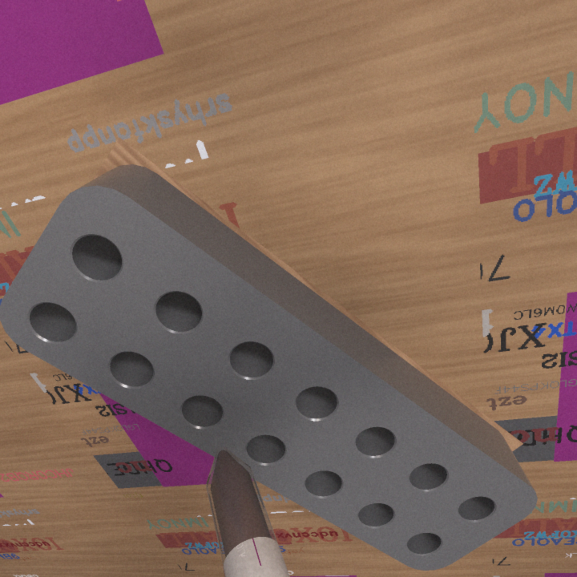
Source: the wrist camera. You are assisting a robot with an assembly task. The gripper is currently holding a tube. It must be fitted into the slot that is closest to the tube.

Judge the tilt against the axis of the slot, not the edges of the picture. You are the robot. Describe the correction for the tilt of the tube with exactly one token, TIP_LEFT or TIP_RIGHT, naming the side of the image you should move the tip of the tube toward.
TIP_RIGHT

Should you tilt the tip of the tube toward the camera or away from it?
toward

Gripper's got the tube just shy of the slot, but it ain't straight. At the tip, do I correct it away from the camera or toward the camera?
Toward

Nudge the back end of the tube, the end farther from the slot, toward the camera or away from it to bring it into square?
Away from it

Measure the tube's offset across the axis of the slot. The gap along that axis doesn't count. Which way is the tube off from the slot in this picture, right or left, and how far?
Left, 4.1 mm

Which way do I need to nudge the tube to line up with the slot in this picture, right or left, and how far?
Right, 4.1 mm

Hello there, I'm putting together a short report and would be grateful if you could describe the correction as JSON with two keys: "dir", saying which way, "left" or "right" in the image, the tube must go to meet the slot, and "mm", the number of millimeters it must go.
{"dir": "right", "mm": 4.1}

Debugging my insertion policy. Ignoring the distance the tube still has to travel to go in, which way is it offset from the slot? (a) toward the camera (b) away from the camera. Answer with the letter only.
b
